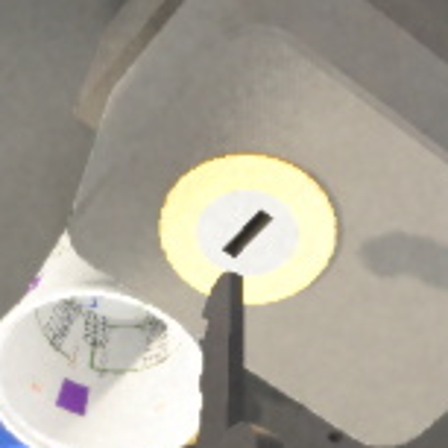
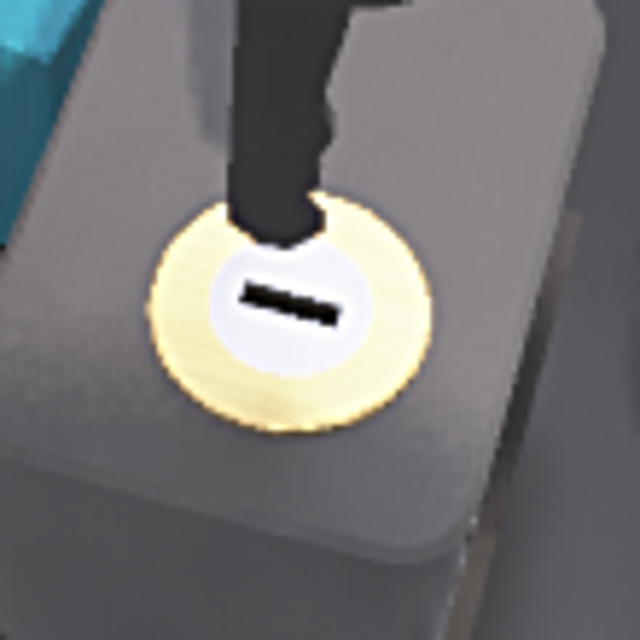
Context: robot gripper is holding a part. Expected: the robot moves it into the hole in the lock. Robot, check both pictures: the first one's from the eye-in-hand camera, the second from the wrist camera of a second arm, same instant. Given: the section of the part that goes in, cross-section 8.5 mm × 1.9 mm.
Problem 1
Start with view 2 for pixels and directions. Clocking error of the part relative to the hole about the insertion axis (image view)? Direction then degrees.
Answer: CCW 11 deg
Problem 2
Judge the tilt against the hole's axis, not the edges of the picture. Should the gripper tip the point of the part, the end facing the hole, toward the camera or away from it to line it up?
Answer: Away from it
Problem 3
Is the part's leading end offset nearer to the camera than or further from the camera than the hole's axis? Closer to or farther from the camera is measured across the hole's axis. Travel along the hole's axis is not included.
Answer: Nearer
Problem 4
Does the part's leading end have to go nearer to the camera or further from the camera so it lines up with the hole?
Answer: Further
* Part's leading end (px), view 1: x=222, y=283
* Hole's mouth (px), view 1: x=247, y=233
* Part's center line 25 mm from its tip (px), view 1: x=217, y=429
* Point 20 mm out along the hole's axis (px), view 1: x=243, y=323
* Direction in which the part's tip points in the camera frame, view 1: [0.04, -0.44, 0.90]
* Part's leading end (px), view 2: x=277, y=238
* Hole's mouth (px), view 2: x=290, y=304
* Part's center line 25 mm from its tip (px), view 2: x=294, y=39
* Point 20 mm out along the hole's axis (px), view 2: x=303, y=174
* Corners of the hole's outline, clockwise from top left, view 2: x=245, y=280, x=343, y=306, x=336, y=329, x=237, y=303
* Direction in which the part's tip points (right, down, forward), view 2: [-0.01, 0.48, 0.88]
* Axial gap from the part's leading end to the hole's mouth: 16.3 mm
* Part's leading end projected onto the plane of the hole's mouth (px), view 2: x=268, y=341
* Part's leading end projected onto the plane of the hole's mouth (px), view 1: x=227, y=213
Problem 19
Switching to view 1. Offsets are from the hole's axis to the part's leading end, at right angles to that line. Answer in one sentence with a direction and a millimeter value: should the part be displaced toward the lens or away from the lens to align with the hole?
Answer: It should be displaced 3.2 mm away from the lens.
